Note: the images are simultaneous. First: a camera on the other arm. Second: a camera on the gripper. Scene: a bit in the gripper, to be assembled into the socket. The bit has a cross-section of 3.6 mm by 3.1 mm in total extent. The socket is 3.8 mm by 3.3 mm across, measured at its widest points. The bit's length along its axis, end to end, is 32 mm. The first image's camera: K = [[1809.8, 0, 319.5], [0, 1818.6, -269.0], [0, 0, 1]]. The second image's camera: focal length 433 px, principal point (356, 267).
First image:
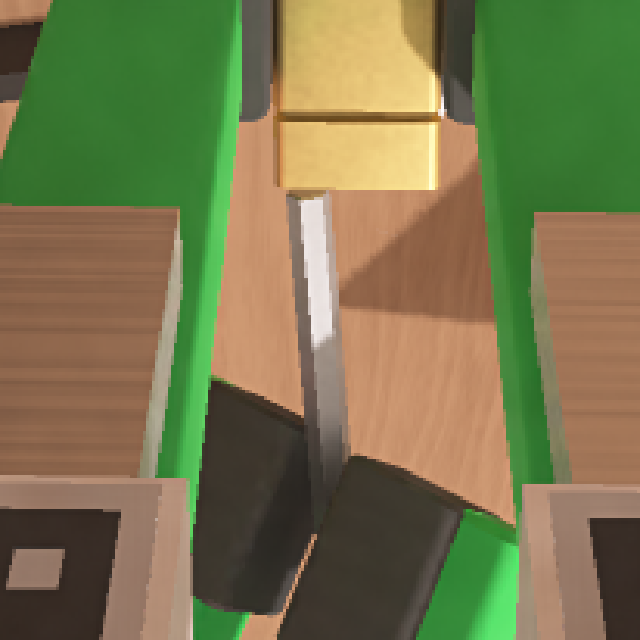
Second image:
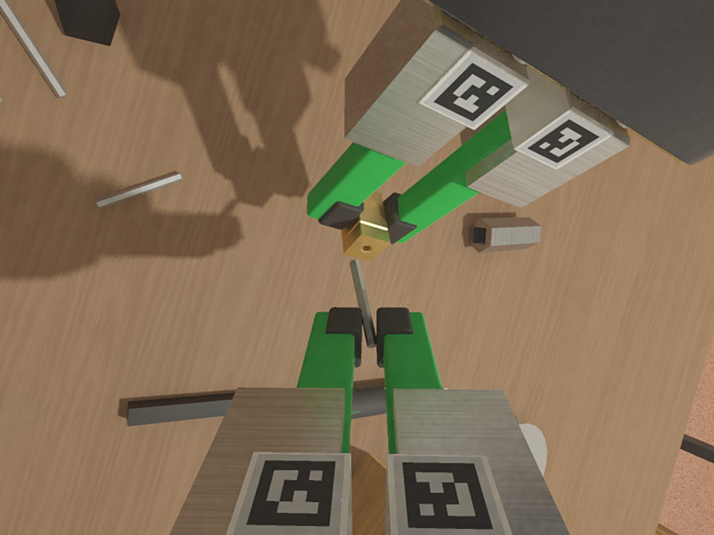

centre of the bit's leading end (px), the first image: (307, 189)
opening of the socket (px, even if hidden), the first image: (357, 152)
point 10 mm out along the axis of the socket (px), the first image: (356, 271)
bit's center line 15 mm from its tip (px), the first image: (322, 363)
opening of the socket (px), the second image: (366, 248)
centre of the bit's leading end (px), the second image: (354, 261)
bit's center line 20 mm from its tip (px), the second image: (365, 312)
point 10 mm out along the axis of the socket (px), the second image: (370, 272)
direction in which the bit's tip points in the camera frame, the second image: [-0.18, -0.83, 0.52]
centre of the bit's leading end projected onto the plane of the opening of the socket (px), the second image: (352, 250)
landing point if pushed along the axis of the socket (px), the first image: (307, 135)
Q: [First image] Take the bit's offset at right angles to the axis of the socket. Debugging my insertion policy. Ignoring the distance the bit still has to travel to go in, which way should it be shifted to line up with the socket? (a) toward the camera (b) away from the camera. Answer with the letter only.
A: a
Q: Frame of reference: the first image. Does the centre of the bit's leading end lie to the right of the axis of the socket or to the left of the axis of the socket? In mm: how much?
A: 3.9 mm left
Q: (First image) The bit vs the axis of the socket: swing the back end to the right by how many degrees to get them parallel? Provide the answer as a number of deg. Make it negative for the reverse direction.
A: -5
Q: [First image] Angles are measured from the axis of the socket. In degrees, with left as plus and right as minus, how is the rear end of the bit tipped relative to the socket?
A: -5°
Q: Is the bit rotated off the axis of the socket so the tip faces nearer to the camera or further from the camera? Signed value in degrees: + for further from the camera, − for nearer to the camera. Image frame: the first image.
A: +2
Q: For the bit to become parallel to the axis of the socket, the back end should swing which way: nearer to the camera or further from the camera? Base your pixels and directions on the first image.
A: further
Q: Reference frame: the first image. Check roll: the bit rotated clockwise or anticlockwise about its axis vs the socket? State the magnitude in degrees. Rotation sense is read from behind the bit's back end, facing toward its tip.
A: Hard to tell from this view: probably between 7° clockwise and 24° anticlockwise. I'd look again from closer, or from another side.
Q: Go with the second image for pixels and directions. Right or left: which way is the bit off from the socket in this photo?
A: It's off to the left.
